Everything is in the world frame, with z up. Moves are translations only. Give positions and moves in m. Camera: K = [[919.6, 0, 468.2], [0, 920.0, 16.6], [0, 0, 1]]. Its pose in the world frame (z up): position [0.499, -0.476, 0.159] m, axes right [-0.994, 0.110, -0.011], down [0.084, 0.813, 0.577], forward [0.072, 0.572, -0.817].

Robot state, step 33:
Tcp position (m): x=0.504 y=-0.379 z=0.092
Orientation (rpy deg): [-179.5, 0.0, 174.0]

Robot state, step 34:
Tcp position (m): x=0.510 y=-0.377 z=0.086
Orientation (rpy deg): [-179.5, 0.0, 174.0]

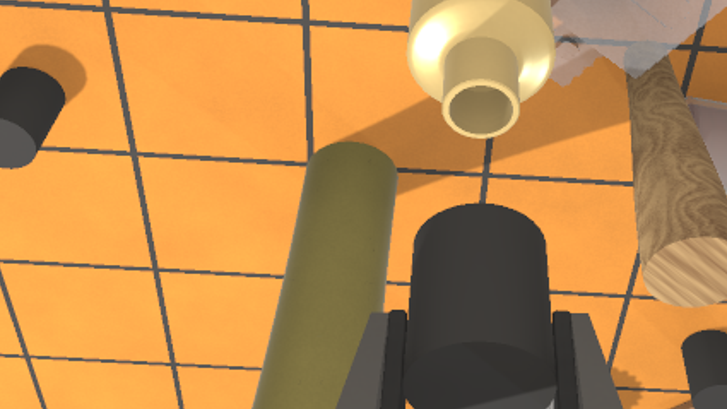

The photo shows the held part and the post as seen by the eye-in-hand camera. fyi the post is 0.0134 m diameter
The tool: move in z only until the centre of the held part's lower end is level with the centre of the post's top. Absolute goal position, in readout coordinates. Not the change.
x=0.510 y=-0.377 z=0.052
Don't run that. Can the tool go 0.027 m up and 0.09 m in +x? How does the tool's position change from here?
x=0.090 y=0.000 z=0.027
